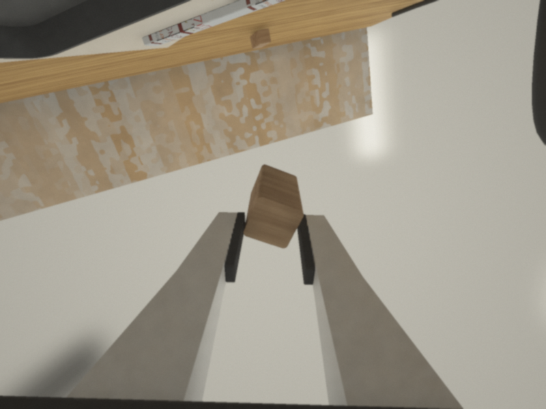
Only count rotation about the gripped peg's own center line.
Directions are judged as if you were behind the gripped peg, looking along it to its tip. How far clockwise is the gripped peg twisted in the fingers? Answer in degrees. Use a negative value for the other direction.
+20
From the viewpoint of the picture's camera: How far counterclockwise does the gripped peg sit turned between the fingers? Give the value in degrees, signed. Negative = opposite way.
-20
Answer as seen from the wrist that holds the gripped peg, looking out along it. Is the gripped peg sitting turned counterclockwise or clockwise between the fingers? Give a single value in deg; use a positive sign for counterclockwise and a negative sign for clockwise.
-20
